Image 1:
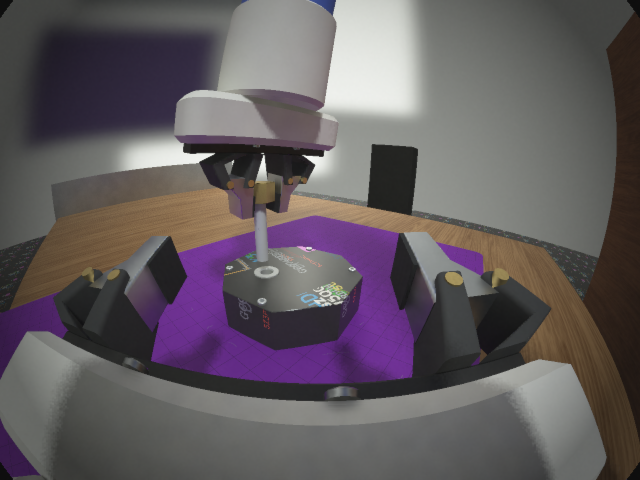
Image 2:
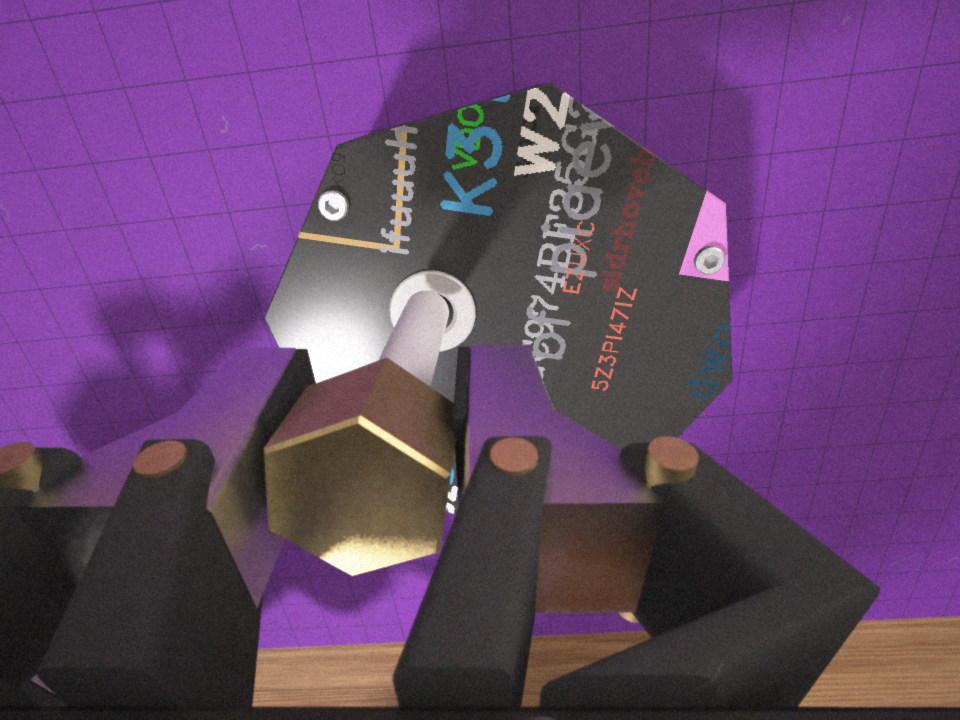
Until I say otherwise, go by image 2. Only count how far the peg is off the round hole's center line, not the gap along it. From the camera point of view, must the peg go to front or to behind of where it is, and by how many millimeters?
To behind, 4.1 mm
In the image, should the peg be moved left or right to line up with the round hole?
Right
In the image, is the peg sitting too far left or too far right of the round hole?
Left
